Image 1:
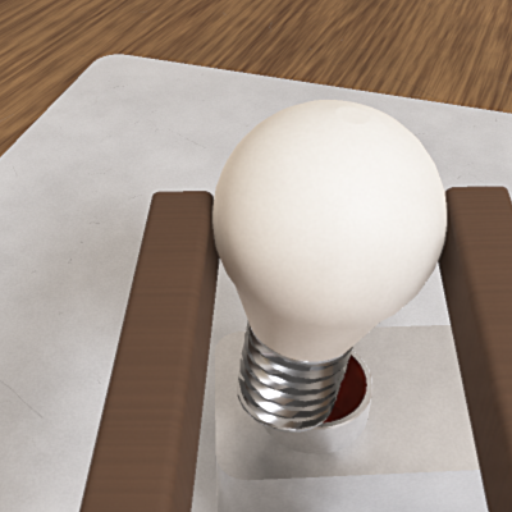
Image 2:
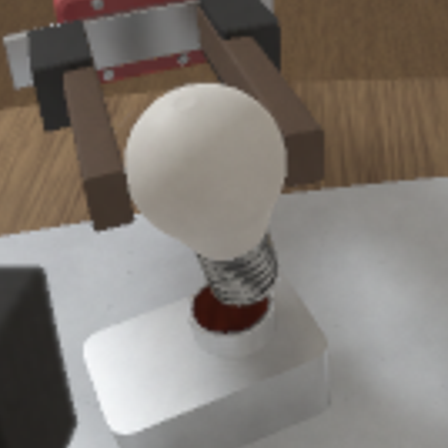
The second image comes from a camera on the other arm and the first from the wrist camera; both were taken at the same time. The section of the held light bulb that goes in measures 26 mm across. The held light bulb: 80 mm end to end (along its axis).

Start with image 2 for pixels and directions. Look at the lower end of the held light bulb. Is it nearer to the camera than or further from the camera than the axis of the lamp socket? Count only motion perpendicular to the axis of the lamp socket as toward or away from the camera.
Further

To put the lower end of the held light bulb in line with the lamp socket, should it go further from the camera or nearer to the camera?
Nearer

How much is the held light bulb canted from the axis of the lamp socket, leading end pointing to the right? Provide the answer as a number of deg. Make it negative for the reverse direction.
6

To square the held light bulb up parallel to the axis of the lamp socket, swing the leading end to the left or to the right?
Left

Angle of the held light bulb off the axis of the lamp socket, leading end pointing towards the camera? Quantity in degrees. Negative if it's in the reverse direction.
-5

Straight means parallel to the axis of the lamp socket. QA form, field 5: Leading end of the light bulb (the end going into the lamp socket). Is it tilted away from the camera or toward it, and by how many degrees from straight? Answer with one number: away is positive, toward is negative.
5°
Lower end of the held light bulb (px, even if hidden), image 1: (285, 394)
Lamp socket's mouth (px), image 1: (315, 379)
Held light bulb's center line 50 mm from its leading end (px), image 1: (322, 239)
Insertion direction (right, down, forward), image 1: [-0.03, 0.76, 0.65]
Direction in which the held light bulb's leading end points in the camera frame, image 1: [-0.15, 0.79, 0.59]
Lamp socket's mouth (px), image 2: (229, 304)
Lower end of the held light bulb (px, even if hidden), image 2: (245, 279)
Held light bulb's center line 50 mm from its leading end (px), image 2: (210, 177)
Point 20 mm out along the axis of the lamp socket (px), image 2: (221, 262)
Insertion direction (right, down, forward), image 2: [0.05, 0.63, 0.77]
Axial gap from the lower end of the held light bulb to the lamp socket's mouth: 2.6 mm
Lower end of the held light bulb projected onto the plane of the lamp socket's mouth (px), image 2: (246, 284)
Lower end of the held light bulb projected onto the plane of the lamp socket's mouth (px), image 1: (284, 400)

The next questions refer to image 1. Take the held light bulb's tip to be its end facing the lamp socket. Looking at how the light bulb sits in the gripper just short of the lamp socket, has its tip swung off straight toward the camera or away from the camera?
Its tip has swung 4° toward the camera.

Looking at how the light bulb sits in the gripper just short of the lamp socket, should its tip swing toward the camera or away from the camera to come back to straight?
Its tip should swing 4° away from the camera.
